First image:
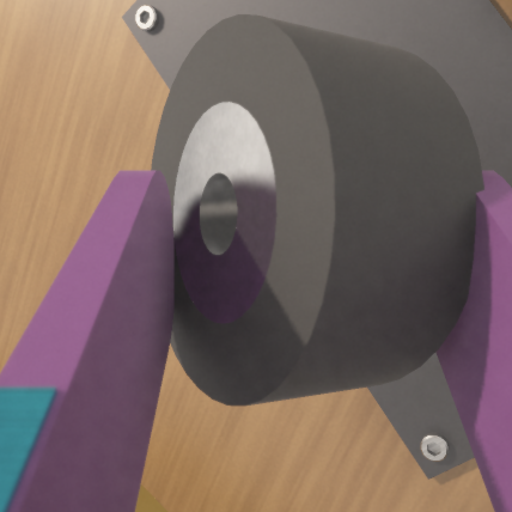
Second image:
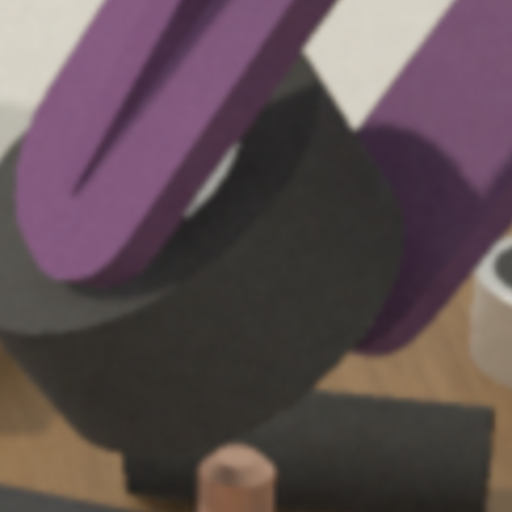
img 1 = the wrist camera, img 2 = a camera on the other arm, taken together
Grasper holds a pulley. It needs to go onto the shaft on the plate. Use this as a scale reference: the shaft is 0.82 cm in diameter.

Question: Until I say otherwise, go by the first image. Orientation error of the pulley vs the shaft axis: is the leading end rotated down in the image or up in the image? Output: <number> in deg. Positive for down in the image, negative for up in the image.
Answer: 3.7
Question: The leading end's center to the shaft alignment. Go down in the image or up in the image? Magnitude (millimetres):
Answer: down, 2.5 mm
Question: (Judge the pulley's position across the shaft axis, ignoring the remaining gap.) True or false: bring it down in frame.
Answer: True
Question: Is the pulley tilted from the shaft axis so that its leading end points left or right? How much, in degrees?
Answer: right, 34.1°
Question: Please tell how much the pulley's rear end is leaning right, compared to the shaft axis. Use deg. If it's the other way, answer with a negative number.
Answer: -34.1
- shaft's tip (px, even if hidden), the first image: (381, 226)
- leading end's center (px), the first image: (352, 218)
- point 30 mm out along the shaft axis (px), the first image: (317, 248)
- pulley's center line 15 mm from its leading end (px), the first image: (254, 215)
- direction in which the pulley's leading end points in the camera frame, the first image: [0.85, -0.01, 0.53]
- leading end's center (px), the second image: (229, 305)
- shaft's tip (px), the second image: (237, 456)
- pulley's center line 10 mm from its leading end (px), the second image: (182, 241)
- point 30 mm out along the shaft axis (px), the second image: (242, 200)
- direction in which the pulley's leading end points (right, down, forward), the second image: [0.41, 0.58, 0.70]
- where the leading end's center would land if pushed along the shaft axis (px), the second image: (227, 446)
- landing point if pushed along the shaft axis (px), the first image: (383, 210)
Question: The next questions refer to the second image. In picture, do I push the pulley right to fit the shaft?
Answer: Yes
